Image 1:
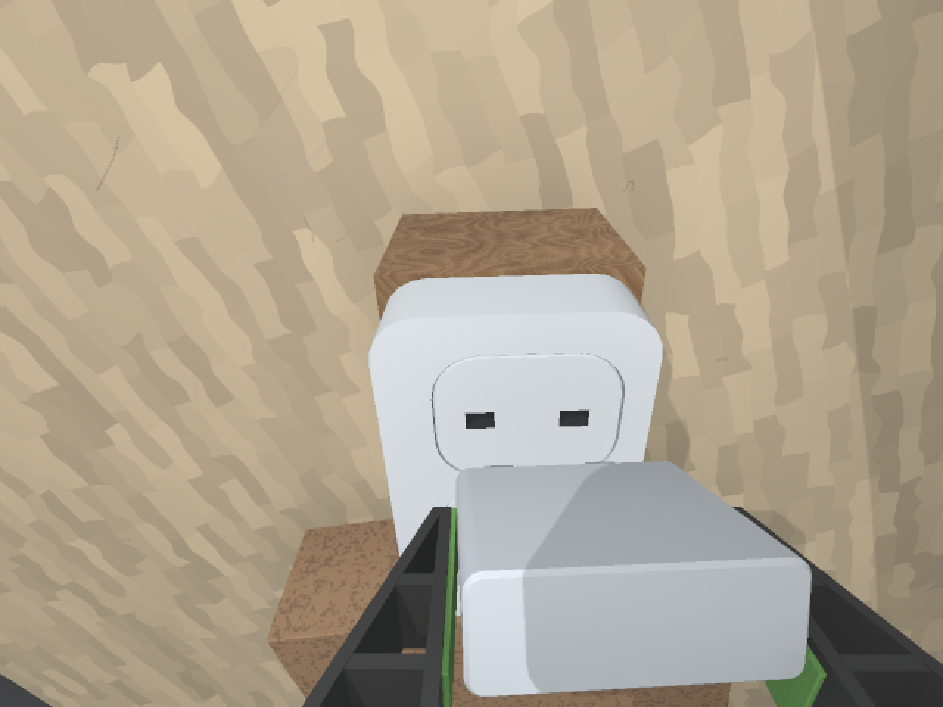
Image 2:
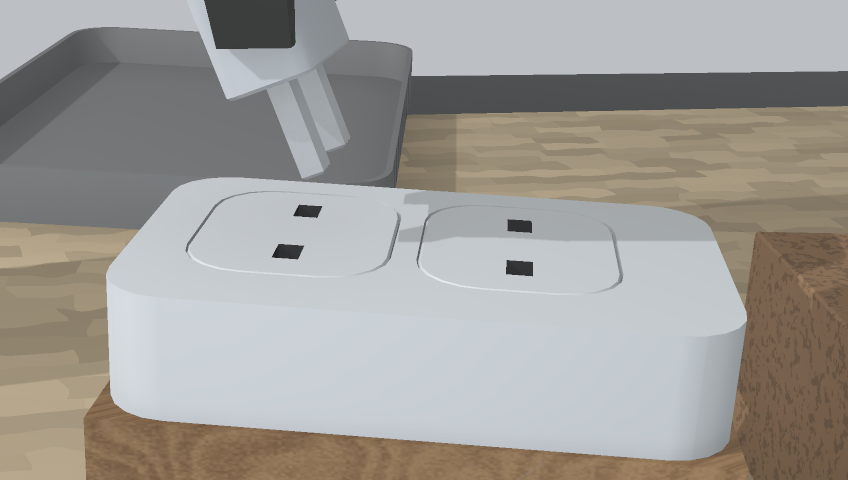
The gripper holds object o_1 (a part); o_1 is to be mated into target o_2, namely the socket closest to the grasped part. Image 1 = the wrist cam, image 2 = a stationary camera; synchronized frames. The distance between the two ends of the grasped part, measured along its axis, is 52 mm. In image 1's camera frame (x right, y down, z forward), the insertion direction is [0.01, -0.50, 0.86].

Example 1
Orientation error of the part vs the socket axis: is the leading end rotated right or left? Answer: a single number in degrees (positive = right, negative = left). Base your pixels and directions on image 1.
-8
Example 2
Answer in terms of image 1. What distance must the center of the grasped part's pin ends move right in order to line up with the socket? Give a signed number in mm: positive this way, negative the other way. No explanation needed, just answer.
-2.9
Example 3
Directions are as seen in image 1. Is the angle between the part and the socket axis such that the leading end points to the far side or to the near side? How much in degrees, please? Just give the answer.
Far side, 23°
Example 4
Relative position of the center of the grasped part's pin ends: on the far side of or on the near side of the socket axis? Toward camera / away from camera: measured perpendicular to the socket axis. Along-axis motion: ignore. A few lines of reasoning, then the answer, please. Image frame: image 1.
Image 1: leading end at [548, 471], socket at [527, 419]
Image 2: leading end at [328, 159], socket at [298, 230]
Let g be the gap along the axis, d the offset away from image 1's camera, and s the offset to the right in image 1
s ≈ 2.9 mm
In image 1 it looks 11.7 mm out along the axis: 0.62 g + 0.79 d - 0.02 s = 11.7
In image 2 it looks 12.8 mm out along the axis: 0.94 g + 0.34 s = 12.8
Solving: g = 12.6 mm, d = 5.0 mm
Answer: Far side
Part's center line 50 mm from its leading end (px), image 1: [634, 619]
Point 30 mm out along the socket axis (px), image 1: [541, 520]
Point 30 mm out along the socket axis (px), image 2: [301, 65]
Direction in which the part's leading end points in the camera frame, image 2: [0.35, 0.91, 0.23]
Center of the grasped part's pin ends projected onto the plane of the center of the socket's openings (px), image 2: [326, 225]
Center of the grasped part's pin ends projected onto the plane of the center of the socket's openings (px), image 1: [542, 434]
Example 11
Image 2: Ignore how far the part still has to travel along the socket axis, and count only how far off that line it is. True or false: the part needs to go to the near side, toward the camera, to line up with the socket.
True
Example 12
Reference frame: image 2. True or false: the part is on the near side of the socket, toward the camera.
False
